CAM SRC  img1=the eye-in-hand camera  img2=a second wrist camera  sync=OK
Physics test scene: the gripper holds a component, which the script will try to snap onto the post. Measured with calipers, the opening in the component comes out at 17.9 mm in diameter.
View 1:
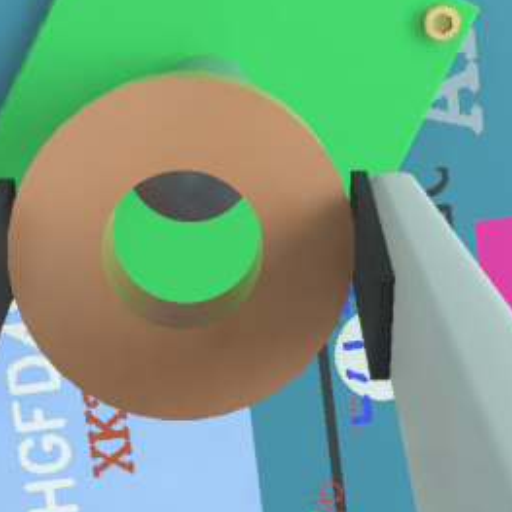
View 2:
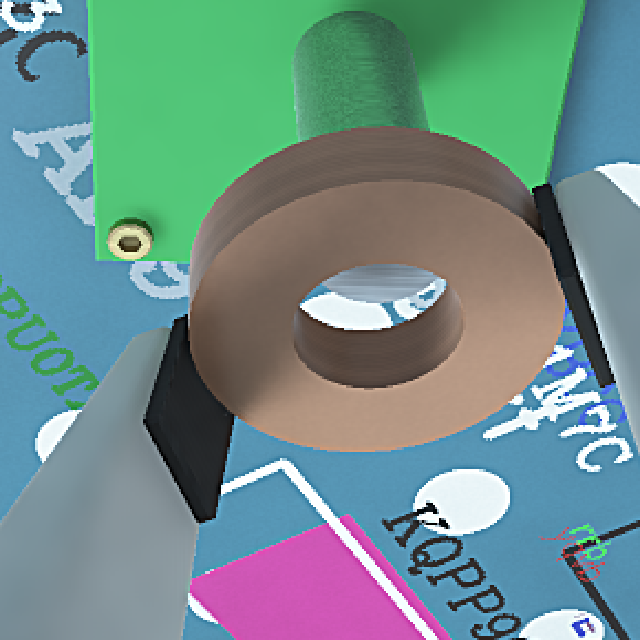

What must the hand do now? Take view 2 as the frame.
Tilt the component's rear end 4° closer to the camera, pivoting on its leading end. Move the component 1.6 mm right and 5.8 mm farther from the camera. Then slide it straight on.
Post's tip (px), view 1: (190, 158)
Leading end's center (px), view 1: (187, 229)
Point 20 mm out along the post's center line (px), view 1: (179, 202)
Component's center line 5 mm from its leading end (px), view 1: (184, 240)
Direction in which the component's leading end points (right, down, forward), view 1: [-0.05, -0.03, 1.00]
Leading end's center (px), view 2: (369, 270)
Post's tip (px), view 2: (381, 246)
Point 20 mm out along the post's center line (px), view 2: (399, 365)
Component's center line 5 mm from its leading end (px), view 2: (374, 303)
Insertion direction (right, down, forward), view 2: [-0.08, -0.58, 0.81]
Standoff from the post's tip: 11.1 mm
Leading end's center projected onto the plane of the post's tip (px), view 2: (361, 209)
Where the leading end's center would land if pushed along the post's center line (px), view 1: (192, 203)
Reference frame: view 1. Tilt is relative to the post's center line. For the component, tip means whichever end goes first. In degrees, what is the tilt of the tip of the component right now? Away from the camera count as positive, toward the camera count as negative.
+4°
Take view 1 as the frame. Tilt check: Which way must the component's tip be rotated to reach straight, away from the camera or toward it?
The tip must be rotated 4° toward the camera.
